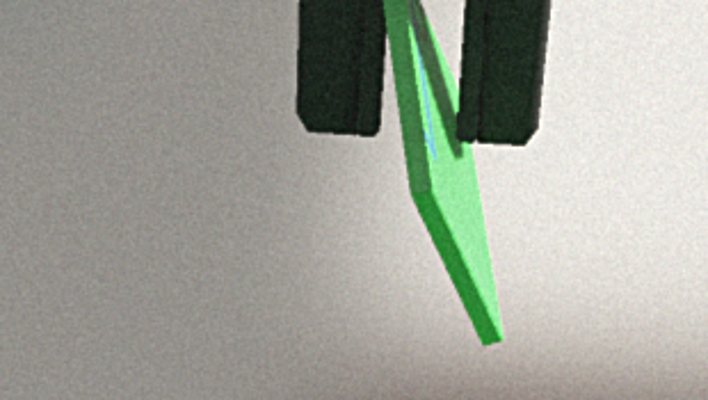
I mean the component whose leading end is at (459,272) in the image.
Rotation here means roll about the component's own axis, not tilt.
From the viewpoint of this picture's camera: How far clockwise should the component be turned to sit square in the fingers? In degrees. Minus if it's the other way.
19
